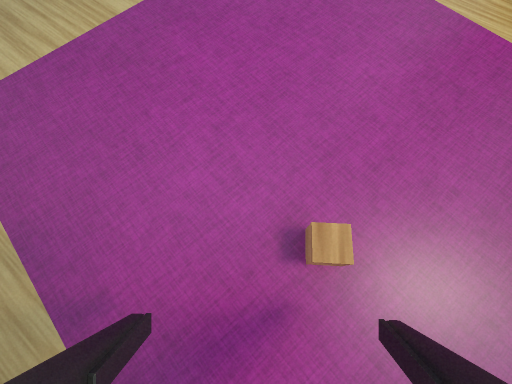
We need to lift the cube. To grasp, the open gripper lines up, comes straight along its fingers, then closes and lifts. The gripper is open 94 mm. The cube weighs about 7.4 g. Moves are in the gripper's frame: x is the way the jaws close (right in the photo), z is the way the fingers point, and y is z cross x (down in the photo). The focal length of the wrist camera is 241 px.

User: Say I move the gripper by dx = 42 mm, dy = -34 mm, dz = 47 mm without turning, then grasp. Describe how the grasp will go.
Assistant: It's held firmly, and lifts cleanly.
